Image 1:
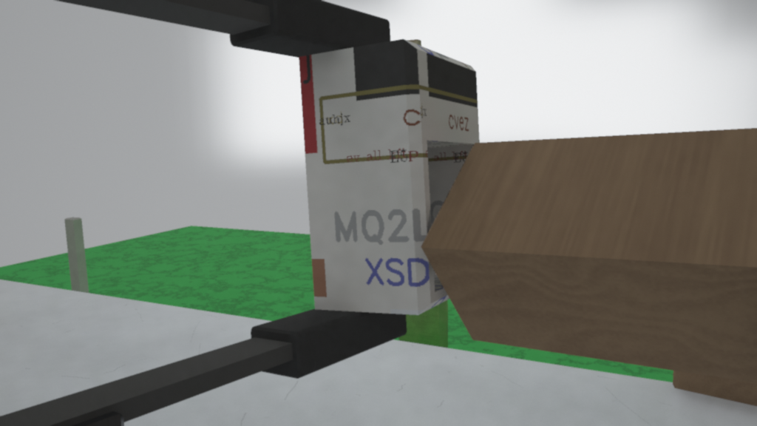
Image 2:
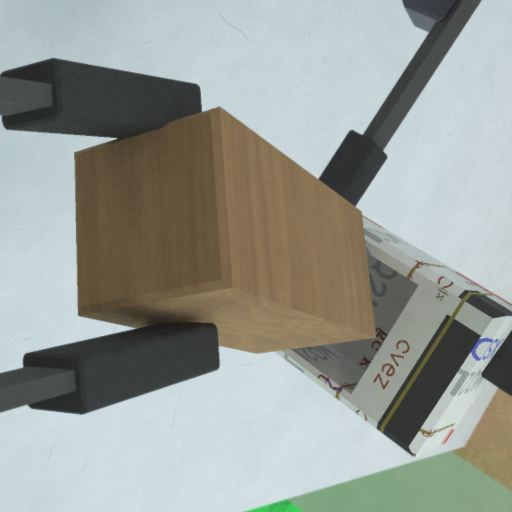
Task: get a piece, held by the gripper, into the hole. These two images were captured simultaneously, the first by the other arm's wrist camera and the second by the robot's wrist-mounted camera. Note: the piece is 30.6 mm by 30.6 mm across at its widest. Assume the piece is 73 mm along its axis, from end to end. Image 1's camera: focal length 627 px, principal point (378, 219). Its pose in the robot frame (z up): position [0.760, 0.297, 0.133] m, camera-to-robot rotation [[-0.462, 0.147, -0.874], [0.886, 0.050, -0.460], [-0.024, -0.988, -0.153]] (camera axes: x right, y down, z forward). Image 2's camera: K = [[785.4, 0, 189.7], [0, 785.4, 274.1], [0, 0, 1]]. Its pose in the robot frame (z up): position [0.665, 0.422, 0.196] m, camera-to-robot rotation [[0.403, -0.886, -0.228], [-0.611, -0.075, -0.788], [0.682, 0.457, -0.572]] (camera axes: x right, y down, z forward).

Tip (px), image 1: (469, 241)
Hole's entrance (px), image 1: (458, 211)
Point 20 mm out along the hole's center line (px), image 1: (547, 208)
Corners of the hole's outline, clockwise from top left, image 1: (426, 140), (477, 143), (483, 269), (434, 292)
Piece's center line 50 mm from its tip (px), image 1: (726, 254)
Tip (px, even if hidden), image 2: (310, 284)
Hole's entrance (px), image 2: (332, 305)
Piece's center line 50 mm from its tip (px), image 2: (209, 241)
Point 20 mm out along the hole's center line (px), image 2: (296, 304)
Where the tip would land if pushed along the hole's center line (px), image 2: (315, 285)
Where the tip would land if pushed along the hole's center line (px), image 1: (456, 241)
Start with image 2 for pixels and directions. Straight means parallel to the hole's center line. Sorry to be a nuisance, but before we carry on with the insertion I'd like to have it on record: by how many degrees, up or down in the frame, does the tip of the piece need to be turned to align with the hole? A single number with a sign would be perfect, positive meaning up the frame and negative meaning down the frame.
+8°
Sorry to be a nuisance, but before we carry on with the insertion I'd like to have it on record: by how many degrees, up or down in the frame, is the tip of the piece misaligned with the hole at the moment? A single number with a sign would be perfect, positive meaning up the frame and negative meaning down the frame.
-8°
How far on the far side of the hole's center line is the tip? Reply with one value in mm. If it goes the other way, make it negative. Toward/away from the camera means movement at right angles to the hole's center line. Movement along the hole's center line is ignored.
+4.9
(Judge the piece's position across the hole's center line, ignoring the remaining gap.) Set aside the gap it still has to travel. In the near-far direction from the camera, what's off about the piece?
It's too far from the camera.
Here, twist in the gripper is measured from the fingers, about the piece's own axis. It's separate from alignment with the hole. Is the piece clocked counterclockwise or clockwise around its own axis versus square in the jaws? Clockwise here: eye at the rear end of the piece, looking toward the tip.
Counterclockwise
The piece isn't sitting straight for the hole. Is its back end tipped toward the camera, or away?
Toward
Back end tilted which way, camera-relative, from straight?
Toward the camera.
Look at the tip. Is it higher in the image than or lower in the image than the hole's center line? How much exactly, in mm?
Higher, 4.8 mm
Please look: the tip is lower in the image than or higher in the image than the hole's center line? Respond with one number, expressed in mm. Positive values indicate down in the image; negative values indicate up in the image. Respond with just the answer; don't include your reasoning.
-4.8
